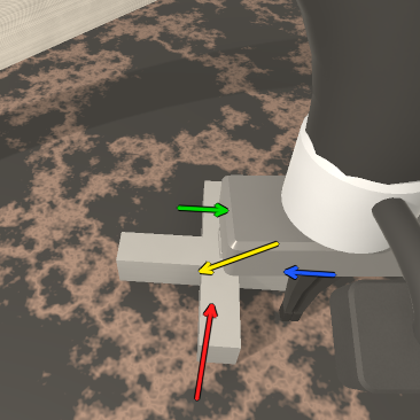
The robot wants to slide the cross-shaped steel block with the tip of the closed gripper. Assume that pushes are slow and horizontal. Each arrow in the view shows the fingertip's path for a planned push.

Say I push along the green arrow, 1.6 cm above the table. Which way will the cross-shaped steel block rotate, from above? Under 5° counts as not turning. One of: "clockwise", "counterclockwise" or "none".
clockwise
